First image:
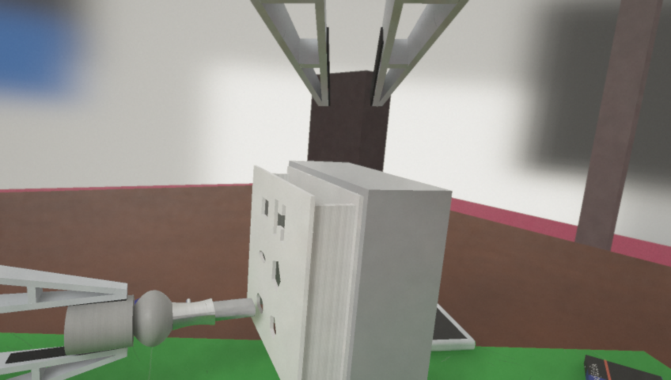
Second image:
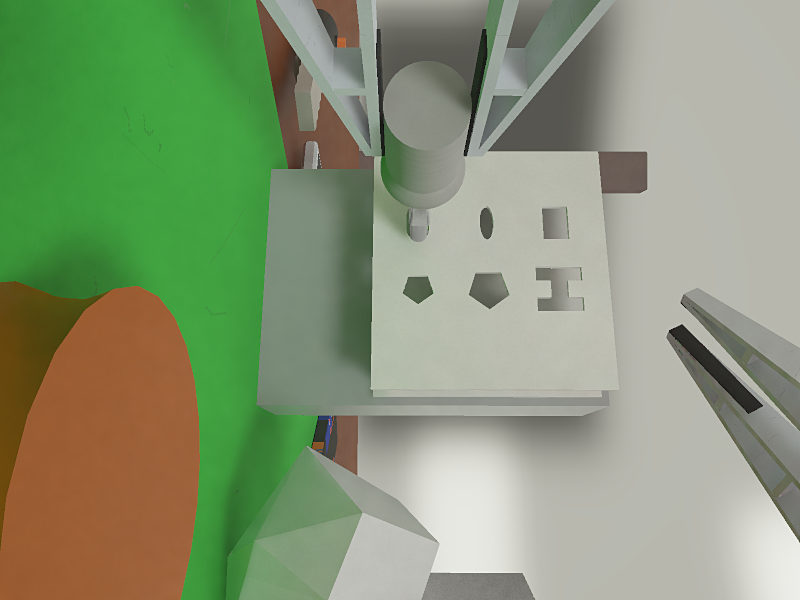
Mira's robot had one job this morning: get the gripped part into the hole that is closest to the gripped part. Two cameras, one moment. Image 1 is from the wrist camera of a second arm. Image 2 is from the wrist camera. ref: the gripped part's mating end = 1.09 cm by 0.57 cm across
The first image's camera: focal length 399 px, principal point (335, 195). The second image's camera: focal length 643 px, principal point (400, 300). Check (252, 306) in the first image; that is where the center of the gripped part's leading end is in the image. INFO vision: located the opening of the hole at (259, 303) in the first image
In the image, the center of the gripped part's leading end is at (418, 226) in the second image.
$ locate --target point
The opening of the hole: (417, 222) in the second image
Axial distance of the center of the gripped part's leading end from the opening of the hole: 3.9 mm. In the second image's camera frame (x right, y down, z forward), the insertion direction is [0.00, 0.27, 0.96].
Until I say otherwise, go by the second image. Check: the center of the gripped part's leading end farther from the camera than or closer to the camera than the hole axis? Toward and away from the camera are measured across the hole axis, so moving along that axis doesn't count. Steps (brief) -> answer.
The second image: tip at (418, 226), hole at (417, 222)
The first image: tip at (252, 306), hole at (259, 303)
Let g be the gap along the axis, d the offset away from the second image's camera, and s the offset to the right in the second image
s ≈ 0.4 mm
In the second image it looks -1.4 mm out along the axis: 0.38 g + 0.92 d = -1.4
In the first image it looks 3.2 mm out along the axis: 0.97 g + 0.2 d - 0.12 s = 3.2
Solving: g = 4.0 mm, d = -3.2 mm
Answer: closer
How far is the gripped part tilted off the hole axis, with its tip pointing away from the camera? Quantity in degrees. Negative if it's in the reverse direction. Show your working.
Tip at (418, 226)
50 mm back along its center line: (424, 149)
If it were straight, that would be at (424, 149)
The difference has a component of 0.0 px farther from the camera
At about 3.66 px/mm, that's 0.0 / 3.66 = 0.0 mm
Its tail end leans asin(0.0 / 50) = 0° that way
Answer: 0
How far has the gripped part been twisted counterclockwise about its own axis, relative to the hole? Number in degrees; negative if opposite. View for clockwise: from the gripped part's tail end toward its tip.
-3
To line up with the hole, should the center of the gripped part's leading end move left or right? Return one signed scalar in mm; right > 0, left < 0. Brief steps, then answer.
Tip at (418, 226), hole at (417, 222)
Gap along the axis ≈ 3.9 mm
Pushed straight in, it lands at (418, 231)
Its miss has a component of 1.1 px right
Scale that way ≈ 3.05 px/mm
Offset = 1.1 / 3.05 = 0.4 mm
Answer: -0.4
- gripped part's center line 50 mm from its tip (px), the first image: (128, 320)
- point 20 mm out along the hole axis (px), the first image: (215, 308)
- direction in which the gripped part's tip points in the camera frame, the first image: [0.91, 0.00, 0.42]
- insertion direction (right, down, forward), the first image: [0.91, 0.00, 0.42]
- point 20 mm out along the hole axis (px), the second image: (419, 196)
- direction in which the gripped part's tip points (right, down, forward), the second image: [0.00, 0.27, 0.96]
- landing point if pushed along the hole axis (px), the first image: (261, 305)
